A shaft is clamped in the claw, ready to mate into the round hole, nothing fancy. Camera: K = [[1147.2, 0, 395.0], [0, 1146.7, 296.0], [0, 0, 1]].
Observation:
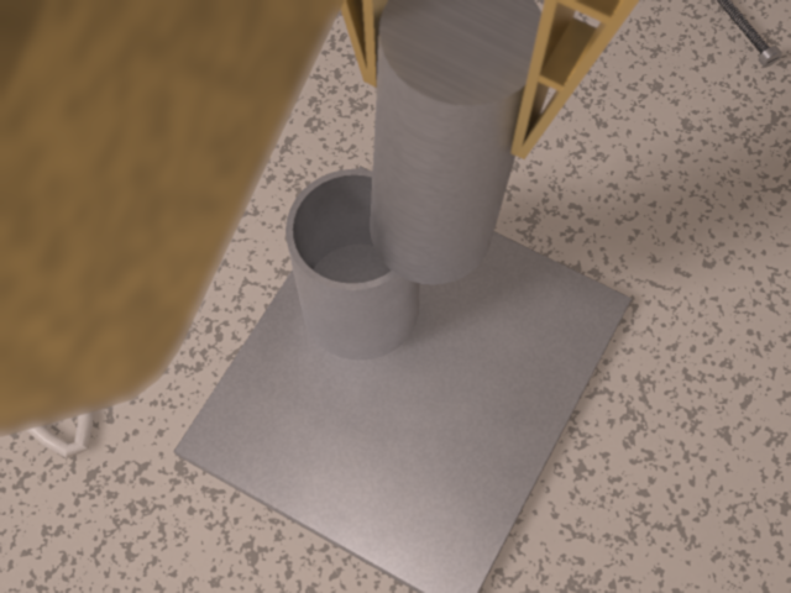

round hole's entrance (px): (353, 228)
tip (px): (431, 227)
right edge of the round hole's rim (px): (413, 226)
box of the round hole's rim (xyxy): [293, 175, 413, 283]
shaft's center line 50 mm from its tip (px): (453, 92)
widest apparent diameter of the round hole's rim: 121 px
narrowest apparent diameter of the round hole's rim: 108 px
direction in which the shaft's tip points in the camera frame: [-0.04, 0.37, 0.93]
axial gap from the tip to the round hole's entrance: 3.4 mm
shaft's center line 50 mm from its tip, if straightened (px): (436, 84)
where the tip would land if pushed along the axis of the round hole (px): (430, 235)
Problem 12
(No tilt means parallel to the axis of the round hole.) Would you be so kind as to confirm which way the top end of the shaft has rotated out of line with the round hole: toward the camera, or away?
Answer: Toward
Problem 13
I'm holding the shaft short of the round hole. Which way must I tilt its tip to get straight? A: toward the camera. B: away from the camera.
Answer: A
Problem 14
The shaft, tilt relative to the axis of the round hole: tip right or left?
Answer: left
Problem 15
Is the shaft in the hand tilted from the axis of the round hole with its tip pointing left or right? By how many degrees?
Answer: left, 3 deg
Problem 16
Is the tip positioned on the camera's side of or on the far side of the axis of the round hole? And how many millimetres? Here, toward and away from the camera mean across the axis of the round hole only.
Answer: camera's side, 2.2 mm
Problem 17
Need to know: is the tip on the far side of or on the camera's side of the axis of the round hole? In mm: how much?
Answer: camera's side, 2.2 mm
